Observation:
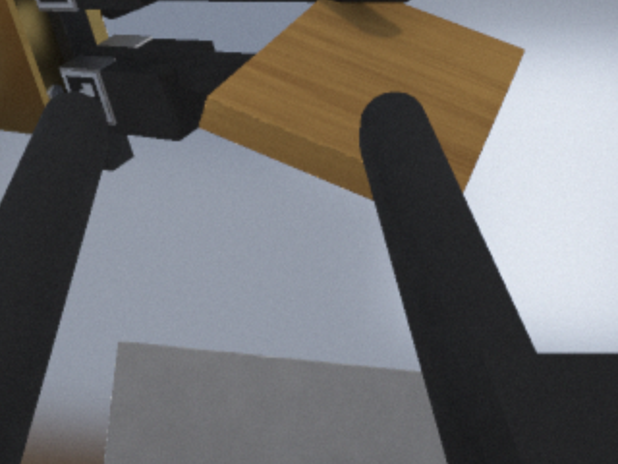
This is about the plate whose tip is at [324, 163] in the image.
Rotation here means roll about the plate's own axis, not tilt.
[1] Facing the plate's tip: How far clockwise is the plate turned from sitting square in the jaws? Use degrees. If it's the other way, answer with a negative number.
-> 29

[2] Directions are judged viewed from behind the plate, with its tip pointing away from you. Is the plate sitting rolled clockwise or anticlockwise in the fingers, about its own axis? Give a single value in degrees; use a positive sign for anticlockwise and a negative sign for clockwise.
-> 29

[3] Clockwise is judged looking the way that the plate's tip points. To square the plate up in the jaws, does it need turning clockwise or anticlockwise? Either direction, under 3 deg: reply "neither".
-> Clockwise
